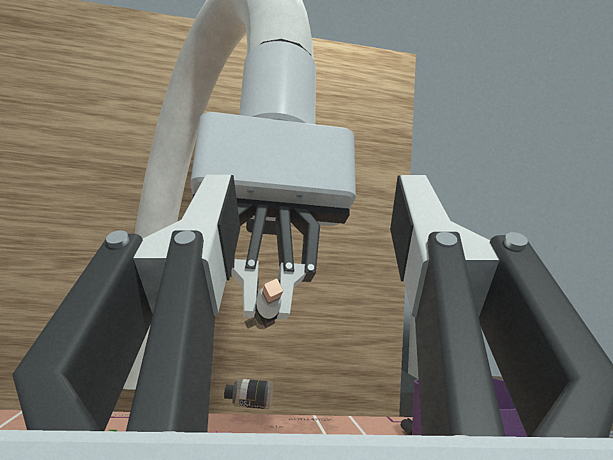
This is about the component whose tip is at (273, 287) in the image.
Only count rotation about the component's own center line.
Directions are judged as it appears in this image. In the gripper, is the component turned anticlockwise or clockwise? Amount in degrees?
Anticlockwise, 29.3°
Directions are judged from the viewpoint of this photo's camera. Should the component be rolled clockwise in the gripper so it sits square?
Yes
